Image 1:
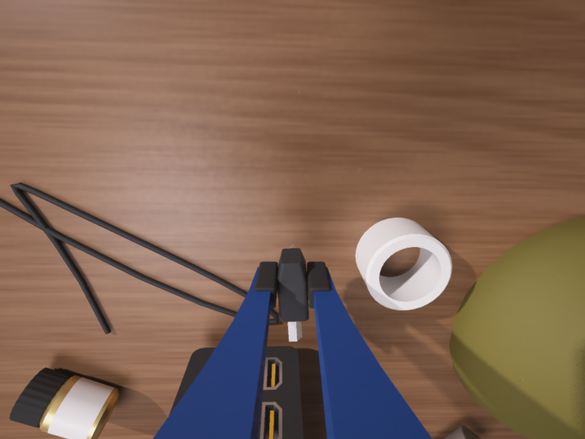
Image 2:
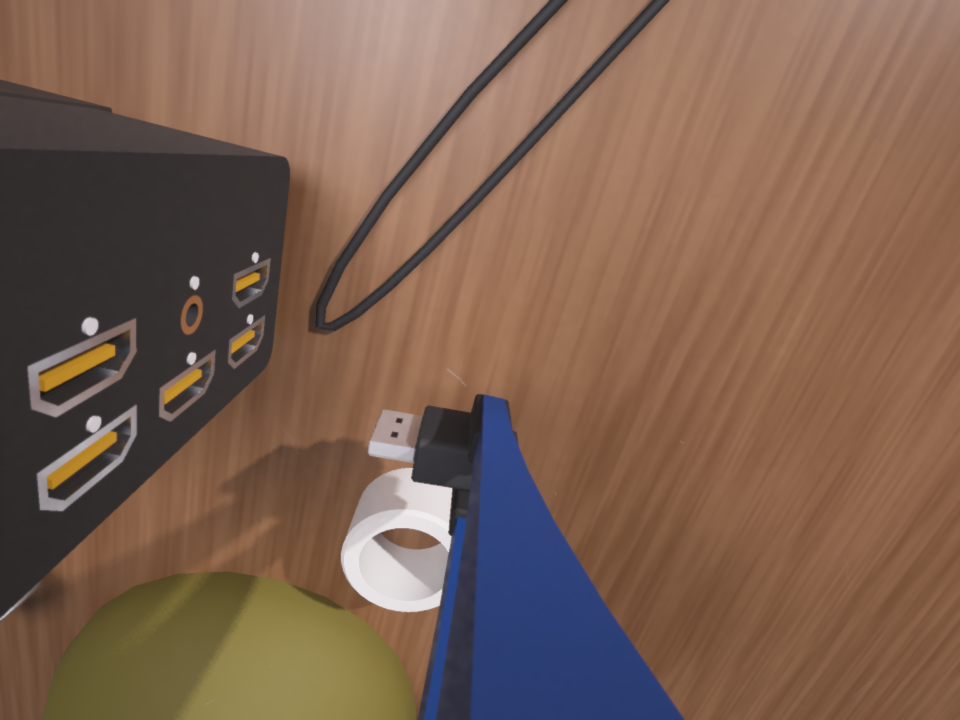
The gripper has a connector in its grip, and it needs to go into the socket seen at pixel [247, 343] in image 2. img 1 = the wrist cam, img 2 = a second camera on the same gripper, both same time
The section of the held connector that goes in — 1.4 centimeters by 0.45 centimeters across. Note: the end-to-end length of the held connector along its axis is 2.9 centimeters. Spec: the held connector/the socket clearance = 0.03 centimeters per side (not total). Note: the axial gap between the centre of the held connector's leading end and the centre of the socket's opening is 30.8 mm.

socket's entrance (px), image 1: [273, 372]
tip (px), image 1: [295, 328]
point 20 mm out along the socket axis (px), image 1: [272, 334]
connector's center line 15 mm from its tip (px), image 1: [293, 292]
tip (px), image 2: [374, 433]
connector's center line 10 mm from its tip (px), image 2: [423, 441]
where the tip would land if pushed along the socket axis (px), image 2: [222, 400]
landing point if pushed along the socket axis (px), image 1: [295, 392]
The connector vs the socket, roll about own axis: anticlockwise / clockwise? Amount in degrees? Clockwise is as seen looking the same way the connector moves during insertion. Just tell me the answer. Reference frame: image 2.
clockwise, 2 deg
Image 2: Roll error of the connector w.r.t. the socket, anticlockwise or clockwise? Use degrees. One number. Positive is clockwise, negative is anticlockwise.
2
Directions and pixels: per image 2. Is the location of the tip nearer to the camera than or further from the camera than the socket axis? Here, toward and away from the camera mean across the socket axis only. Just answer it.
nearer
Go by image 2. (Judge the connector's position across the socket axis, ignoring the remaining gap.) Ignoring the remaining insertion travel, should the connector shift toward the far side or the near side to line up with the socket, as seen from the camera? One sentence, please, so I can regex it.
It should shift toward the far side.
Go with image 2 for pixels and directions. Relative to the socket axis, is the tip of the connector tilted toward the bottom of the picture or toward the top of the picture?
down
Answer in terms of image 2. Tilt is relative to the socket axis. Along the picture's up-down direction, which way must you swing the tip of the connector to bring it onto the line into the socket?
Upward
